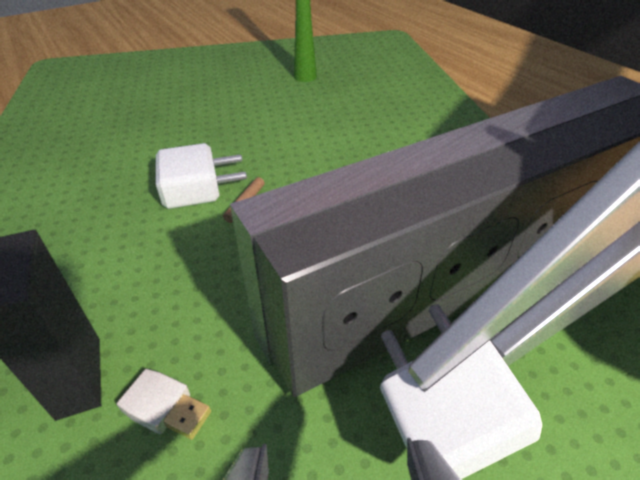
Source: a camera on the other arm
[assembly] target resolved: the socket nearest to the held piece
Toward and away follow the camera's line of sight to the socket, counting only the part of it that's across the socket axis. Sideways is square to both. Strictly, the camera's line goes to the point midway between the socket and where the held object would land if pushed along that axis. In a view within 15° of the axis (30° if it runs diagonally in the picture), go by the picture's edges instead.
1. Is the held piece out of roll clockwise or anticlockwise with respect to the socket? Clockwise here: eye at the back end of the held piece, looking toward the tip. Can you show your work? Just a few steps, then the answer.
Across its tip, its midline runs from (381, 336) to (438, 304)
Matched to the socket, that would run from (379, 328) to (439, 312)
So it's rolled about 25° anticlockwise
=> Anticlockwise
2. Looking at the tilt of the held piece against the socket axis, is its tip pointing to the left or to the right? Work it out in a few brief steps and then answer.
Tip at (409, 320)
30 mm back along its center line: (451, 396)
If it were straight, that would be at (468, 388)
The difference has a component of 17.5 px to the left
At about 3.22 px/mm, that's 17.5 / 3.22 = 5.4 mm
Its back end leans asin(5.4 / 30) = 10° that way, so its tip points to the right
=> Right
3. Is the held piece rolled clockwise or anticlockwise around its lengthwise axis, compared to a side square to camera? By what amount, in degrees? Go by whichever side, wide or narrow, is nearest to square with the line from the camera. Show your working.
Across its tip, its midline runs from (381, 336) to (438, 304)
Square to the camera, that would run from (380, 335) to (438, 304)
So it's rolled about 1° anticlockwise
=> Anticlockwise, 1°
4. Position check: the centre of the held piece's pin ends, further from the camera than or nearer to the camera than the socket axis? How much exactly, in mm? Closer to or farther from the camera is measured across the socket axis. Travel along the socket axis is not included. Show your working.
Tip at (409, 320), socket at (373, 307)
Gap along the axis ≈ 7.6 mm
Pushed straight in, it lands at (396, 305)
Its miss has a component of 13.7 px further from the camera
Scale that way ≈ 1.36 px/mm
Offset = 13.7 / 1.36 = 10.1 mm
=> Further, 10.1 mm
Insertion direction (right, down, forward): [-0.49, -0.59, 0.64]
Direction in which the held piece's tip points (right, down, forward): [-0.30, -0.65, 0.69]
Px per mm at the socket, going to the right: 2.9
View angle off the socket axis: 61°
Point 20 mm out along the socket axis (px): (408, 350)
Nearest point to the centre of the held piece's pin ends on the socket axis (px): (386, 322)
